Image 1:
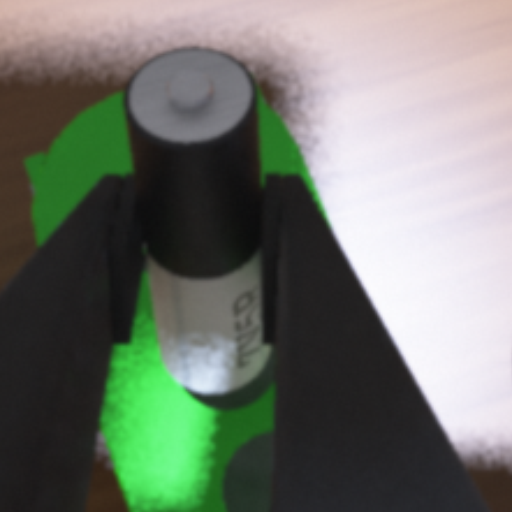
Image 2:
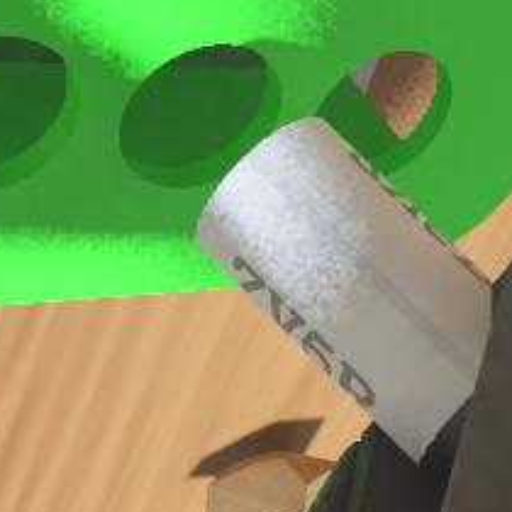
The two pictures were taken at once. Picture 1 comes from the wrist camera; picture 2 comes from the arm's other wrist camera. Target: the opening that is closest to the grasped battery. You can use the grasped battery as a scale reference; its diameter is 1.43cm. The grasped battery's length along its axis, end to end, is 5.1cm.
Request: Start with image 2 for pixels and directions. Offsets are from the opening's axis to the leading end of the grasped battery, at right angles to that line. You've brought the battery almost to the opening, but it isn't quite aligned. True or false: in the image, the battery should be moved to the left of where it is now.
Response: True

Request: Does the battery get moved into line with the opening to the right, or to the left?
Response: left

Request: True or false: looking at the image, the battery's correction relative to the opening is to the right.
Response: False

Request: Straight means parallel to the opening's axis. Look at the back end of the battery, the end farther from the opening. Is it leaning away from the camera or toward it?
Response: Away

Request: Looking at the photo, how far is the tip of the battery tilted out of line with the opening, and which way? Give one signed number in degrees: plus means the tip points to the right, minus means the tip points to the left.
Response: -9.8°
